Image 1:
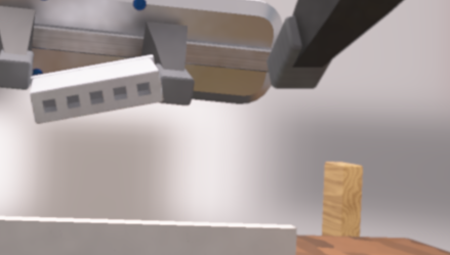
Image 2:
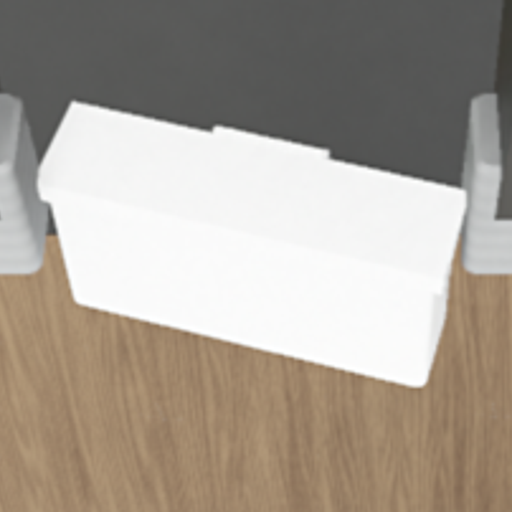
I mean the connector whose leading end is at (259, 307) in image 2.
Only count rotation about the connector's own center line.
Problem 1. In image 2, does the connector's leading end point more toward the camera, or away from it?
Away
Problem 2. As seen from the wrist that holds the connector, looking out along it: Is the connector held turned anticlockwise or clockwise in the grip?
Clockwise
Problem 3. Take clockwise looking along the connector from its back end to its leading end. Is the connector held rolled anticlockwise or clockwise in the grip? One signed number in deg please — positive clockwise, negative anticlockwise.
16
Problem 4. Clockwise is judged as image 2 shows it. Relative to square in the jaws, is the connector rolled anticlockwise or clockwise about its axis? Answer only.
Clockwise
